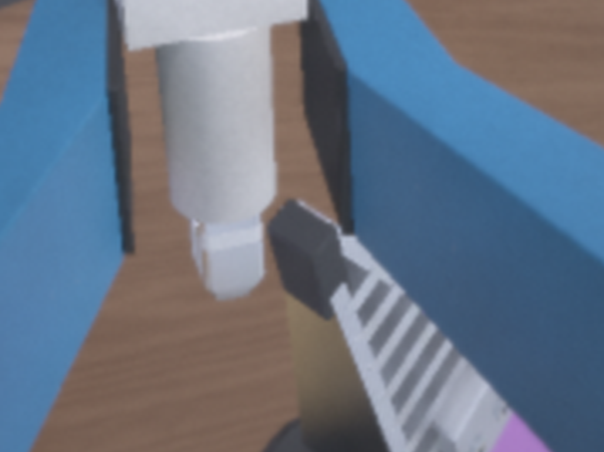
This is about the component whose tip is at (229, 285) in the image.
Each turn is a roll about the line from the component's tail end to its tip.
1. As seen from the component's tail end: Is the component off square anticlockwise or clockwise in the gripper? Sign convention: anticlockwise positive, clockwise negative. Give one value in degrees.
+10
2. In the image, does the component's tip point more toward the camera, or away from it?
away
